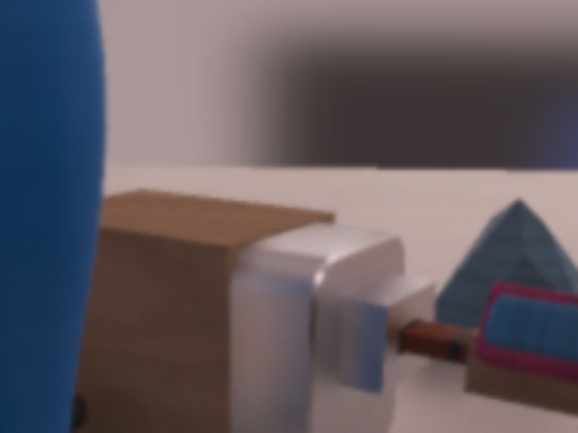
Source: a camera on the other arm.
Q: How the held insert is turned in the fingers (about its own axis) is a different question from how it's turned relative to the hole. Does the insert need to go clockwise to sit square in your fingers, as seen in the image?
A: Yes
